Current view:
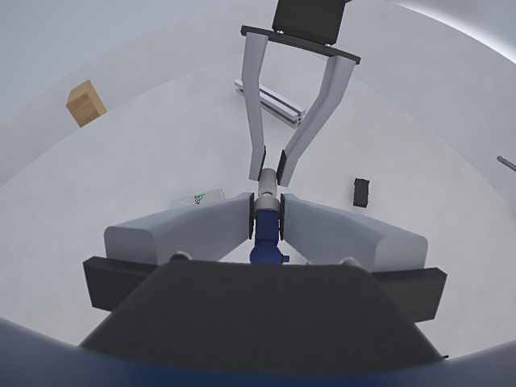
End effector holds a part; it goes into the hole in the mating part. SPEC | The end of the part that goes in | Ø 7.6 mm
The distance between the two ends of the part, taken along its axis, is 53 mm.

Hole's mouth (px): (267, 195)
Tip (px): (267, 197)
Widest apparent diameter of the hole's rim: 11 px
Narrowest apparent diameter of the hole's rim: 7 px
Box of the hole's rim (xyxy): [261, 191, 272, 198]
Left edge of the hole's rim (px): (261, 195)
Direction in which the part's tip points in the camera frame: [0.04, -0.75, 0.66]
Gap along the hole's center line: 20.0 mm
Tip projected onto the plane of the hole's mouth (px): (267, 176)
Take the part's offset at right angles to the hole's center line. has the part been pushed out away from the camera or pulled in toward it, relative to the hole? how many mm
pulled in toward the camera, 20.4 mm
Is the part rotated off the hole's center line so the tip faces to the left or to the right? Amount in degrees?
0°
